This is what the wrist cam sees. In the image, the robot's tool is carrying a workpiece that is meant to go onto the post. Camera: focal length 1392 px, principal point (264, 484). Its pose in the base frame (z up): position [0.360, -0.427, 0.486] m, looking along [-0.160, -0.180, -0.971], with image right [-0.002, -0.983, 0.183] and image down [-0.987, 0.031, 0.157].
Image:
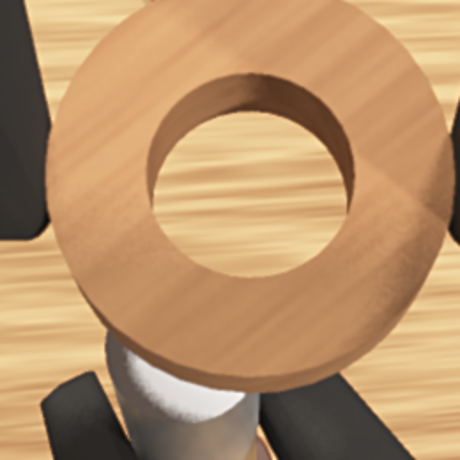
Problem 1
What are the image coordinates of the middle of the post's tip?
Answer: (183, 347)
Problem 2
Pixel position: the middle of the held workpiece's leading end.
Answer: (250, 206)
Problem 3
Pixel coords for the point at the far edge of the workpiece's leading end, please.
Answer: (240, 23)
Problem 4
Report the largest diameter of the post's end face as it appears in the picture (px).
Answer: 157
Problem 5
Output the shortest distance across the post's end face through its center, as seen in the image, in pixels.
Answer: 149
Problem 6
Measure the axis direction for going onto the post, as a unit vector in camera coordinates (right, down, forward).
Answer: [-0.02, 0.21, 0.98]
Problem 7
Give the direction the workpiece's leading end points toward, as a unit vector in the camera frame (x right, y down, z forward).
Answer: [-0.02, 0.09, 1.00]
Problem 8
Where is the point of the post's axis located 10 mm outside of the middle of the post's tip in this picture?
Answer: (178, 311)
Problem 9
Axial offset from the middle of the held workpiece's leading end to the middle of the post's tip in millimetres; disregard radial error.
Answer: 13.1 mm
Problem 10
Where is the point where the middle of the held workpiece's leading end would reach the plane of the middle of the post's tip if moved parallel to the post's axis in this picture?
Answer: (248, 262)
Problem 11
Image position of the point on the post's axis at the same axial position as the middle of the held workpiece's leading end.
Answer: (177, 299)
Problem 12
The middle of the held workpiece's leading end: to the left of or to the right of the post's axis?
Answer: Right
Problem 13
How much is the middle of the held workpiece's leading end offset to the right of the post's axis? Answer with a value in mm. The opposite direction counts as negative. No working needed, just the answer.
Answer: +6.6
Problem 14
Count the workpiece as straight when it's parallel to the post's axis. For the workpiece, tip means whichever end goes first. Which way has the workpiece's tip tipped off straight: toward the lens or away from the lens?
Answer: Away from the lens, by 7°.
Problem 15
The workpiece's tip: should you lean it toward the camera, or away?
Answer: toward
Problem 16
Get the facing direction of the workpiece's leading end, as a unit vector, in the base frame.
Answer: [-0.25, -0.16, -0.96]
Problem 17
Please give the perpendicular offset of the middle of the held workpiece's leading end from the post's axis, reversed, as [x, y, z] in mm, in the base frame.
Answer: [-7.9, 6.7, 2.1]
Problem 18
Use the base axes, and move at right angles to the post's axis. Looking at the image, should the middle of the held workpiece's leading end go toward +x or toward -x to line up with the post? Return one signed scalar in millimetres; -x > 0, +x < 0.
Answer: +7.9
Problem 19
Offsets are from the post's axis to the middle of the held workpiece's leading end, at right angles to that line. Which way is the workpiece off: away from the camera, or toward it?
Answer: away
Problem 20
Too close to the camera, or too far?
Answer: Too far.
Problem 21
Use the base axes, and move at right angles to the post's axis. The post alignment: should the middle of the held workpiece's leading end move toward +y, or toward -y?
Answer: +y
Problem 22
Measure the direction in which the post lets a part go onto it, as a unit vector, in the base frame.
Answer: [-0.37, -0.15, -0.92]
